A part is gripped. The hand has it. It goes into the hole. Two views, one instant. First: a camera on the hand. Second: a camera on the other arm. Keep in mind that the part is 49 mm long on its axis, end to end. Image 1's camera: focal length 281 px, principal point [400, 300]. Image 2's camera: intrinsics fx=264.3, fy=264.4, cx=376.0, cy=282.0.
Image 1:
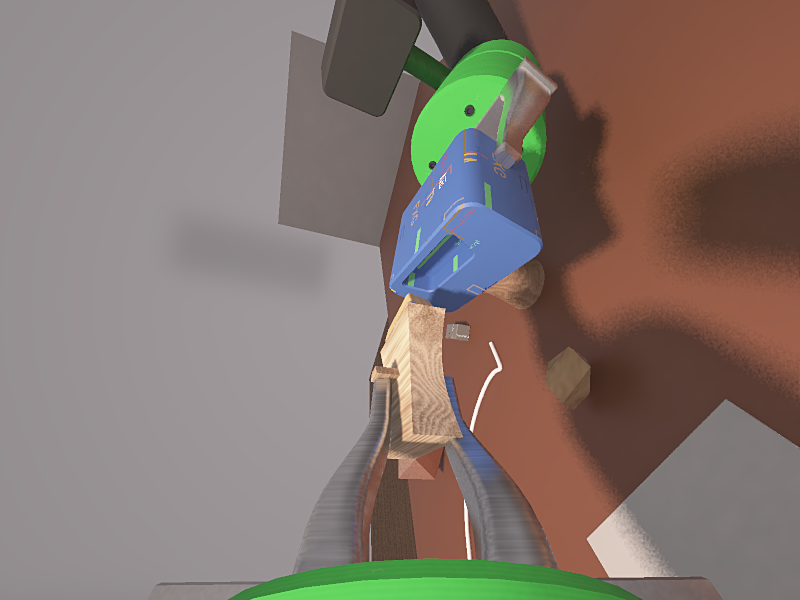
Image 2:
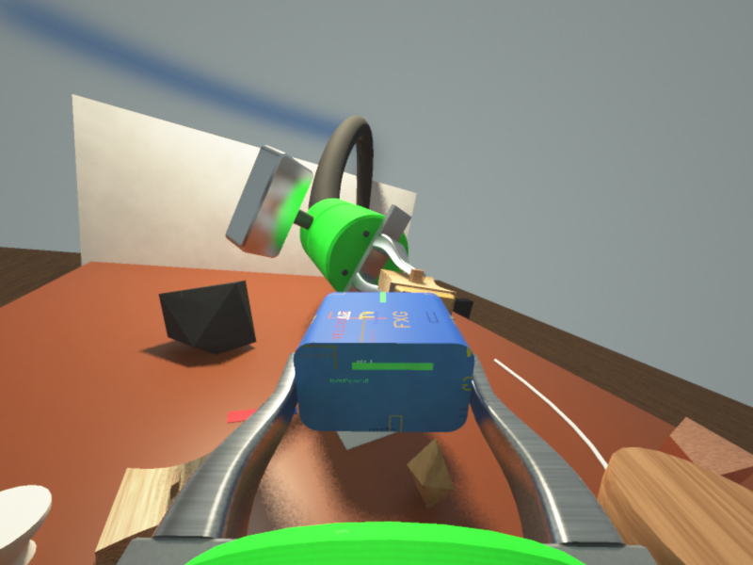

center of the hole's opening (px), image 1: [437, 269]
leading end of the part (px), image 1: [408, 315]
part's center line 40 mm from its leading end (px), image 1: [412, 417]
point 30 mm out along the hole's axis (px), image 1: [432, 340]
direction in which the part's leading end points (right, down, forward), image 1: [-0.01, -0.79, 0.61]
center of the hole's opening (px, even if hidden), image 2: [388, 313]
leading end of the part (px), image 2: [426, 304]
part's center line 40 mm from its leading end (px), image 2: [408, 286]
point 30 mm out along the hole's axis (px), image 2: [386, 291]
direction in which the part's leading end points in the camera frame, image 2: [0.11, 0.21, -0.97]
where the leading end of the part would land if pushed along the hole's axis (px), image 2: [430, 313]
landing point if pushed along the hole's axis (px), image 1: [411, 293]

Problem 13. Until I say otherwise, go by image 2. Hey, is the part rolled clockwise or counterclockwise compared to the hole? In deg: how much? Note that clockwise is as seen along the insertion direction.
counterclockwise, 11°

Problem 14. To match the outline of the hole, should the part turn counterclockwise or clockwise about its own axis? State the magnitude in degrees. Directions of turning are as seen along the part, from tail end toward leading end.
clockwise, 11°

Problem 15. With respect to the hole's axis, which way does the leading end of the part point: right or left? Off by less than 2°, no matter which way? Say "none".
right

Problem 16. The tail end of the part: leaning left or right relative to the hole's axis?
left

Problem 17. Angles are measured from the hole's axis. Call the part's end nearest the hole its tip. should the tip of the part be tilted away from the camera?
yes

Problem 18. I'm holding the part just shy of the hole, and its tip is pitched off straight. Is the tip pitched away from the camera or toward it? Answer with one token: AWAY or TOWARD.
TOWARD

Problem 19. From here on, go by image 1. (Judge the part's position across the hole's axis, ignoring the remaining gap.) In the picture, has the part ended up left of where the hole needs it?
Yes

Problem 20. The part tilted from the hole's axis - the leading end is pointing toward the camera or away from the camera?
away

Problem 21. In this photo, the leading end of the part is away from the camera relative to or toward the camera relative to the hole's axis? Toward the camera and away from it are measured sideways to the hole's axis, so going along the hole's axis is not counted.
away
